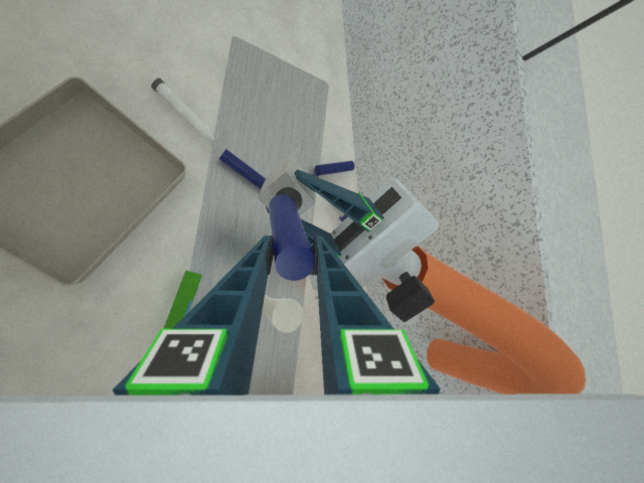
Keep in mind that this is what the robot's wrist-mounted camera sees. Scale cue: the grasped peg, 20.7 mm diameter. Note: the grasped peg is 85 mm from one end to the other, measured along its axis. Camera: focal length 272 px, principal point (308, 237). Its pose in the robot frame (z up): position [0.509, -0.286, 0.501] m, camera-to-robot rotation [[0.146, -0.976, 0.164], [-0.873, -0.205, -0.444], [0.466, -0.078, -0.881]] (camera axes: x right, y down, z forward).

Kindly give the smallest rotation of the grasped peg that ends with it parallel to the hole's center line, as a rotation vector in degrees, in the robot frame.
[-7, -3, -4]
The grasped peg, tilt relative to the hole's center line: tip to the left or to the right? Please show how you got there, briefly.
Tip at (281, 207)
50 mm back along its center line: (288, 234)
If it were straight, that would be at (276, 234)
The difference has a component of 11.9 px to the right
At about 1.62 px/mm, that's 11.9 / 1.62 = 7.3 mm
Its rear end leans asin(7.3 / 50) = 8° that way, so its tip points to the left
=> Left
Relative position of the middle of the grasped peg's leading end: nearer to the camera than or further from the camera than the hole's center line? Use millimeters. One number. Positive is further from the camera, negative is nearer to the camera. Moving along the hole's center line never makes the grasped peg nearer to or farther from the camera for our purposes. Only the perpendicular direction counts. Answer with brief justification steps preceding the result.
Tip at (281, 207), hole at (288, 200)
Gap along the axis ≈ 15.5 mm
Pushed straight in, it lands at (283, 200)
Its miss has a component of 1.0 px further from the camera
Scale that way ≈ 1.14 px/mm
Offset = 1.0 / 1.14 = 0.9 mm
=> 0.9
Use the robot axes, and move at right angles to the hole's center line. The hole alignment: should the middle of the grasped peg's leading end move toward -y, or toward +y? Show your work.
Move to the right ≈ 4.3 mm, along [-0.01, -0.94, 0.35]
Move further from the camera ≈ -0.9 mm, along [-0.82, -0.19, -0.54]
y: 4.3 × -0.94 + -0.9 × -0.19 = -3.9 mm
=> -y
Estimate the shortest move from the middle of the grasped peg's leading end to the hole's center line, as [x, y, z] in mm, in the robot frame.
[0.7, -3.9, 2.0]
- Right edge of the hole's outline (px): (302, 203)
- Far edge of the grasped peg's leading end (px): (279, 219)
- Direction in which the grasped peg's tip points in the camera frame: [-0.17, -0.44, 0.88]
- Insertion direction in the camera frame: [-0.02, -0.44, 0.90]
